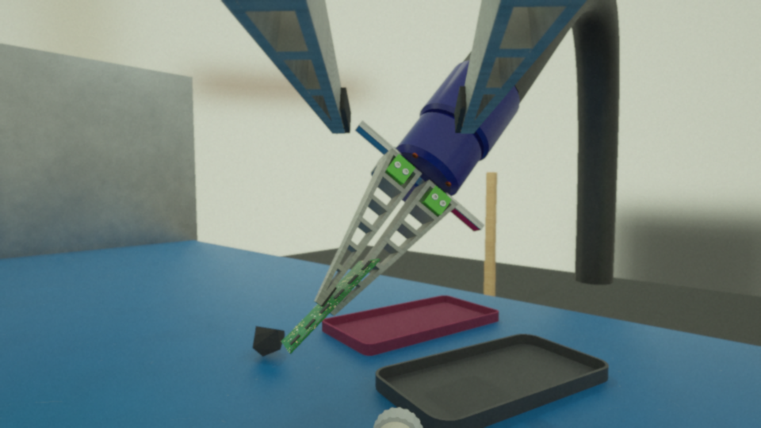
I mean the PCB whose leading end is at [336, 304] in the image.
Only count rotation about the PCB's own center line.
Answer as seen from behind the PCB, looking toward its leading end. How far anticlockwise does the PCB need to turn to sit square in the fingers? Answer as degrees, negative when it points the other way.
-8
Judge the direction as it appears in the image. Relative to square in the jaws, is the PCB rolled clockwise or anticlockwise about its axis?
clockwise
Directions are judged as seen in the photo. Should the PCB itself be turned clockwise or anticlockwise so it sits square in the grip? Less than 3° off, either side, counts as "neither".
anticlockwise
